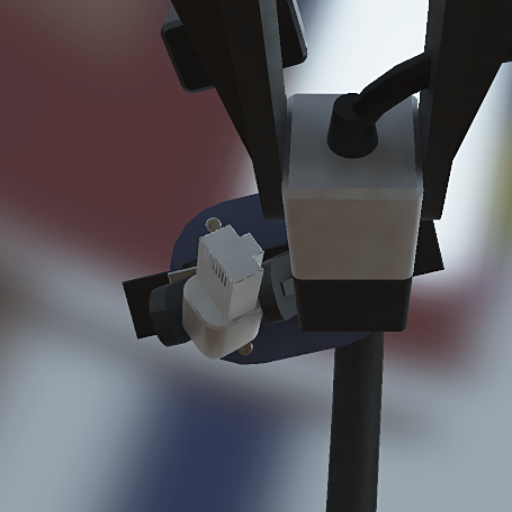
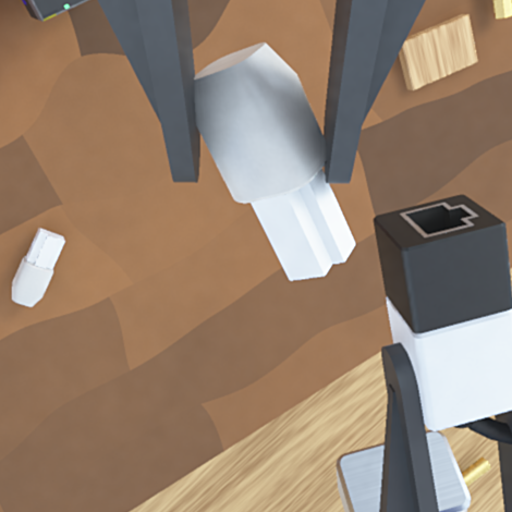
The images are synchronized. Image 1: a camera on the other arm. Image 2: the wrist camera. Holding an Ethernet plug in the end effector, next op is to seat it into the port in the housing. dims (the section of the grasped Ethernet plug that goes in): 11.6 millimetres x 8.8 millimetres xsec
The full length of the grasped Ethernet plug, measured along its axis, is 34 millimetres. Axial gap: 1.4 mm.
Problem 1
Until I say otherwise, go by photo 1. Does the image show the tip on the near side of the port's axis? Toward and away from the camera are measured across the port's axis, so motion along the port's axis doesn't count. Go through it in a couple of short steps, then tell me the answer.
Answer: Photo 1: tip at (231, 253), port at (352, 285)
Photo 2: tip at (321, 258), port at (435, 219)
Let g be the gap along the axis, d the offset away from photo 1's camera, and s the offset to the right in photo 1
s ≈ -20.8 mm
In photo 1 it looks -5.9 mm out along the axis: 0.53 g - 0.84 d - 0.12 s = -5.9
In photo 2 it looks -3.7 mm out along the axis: 0.93 g - 0.35 d + 0.06 s = -3.7
Solving: g = 1.5 mm, d = 10.9 mm
=> no
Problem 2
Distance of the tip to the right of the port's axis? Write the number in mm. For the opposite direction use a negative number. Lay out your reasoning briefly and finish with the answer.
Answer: Tip at (231, 253), port at (352, 285)
Gap along the axis ≈ 1.4 mm
Pushed straight in, it lands at (230, 249)
Its miss has a component of 116.3 px left
Scale that way ≈ 5.59 px/mm
Offset = 116.3 / 5.59 = 20.8 mm
=> -20.8
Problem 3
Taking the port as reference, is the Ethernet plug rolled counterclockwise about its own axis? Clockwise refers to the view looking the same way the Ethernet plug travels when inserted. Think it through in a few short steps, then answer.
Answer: Across its tip, its midline runs from (210, 263) to (251, 244)
Matched to the port, that would run from (207, 250) to (255, 256)
So it's rolled about 37° clockwise
=> no
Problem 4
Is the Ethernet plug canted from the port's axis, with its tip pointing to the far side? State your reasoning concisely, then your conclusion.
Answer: Tip at (231, 253)
30 mm back along its center line: (220, 327)
If it were straight, that would be at (250, 331)
The difference has a component of 6.8 px to the far side
At about 3.98 px/mm, that's 6.8 / 3.98 = 1.7 mm
Its tail end leans asin(1.7 / 30) = 3° that way, so its tip points to the near side
=> no
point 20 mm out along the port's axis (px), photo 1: (352, 338)
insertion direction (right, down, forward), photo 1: [0.01, -0.51, -0.86]
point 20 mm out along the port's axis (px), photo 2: (420, 107)
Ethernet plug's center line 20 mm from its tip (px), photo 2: (270, 149)
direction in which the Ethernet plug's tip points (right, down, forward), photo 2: [0.40, 0.82, 0.41]
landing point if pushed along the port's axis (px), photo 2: (322, 266)
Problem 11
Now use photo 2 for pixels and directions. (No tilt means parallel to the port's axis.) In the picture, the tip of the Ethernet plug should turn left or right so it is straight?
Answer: left
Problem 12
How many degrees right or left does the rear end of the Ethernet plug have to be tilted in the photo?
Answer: 12° right.
